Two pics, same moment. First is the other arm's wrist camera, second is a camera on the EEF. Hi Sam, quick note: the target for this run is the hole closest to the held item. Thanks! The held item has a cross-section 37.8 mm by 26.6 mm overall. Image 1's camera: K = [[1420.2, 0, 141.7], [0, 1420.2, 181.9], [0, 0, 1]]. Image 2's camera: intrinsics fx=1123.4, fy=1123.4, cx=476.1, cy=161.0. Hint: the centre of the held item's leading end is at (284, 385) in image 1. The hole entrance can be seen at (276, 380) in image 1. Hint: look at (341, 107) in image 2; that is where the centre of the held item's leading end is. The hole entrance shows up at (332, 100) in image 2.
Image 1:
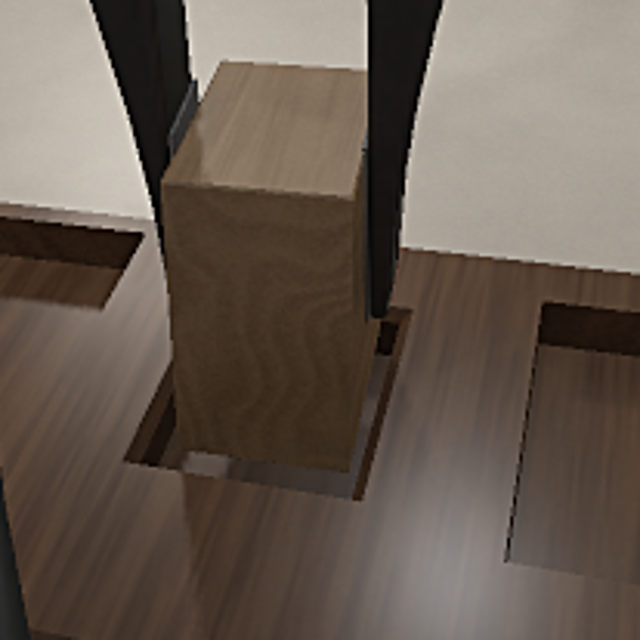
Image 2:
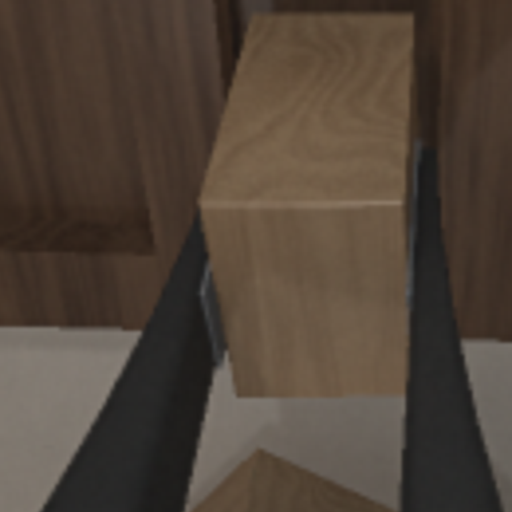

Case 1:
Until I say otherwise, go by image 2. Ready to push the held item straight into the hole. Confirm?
Not yet. Turn the held item 3° clockwise, as seen from its back end. Then slide it straight in.
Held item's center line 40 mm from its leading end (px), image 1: (281, 177)
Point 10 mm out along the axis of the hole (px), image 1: (274, 332)
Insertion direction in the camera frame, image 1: [0.08, 0.85, 0.52]
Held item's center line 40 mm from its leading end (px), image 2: (320, 262)
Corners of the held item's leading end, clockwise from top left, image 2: (252, 13), (414, 11), (421, 190), (277, 192)
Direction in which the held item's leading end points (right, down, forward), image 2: [-0.02, -0.61, 0.79]
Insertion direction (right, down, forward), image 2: [0.00, -0.61, 0.79]
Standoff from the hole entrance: 0.3 mm
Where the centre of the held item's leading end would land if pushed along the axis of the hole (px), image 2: (342, 106)
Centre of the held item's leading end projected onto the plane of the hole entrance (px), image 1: (284, 386)
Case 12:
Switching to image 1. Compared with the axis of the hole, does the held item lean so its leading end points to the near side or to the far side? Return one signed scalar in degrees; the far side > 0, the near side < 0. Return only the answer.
0
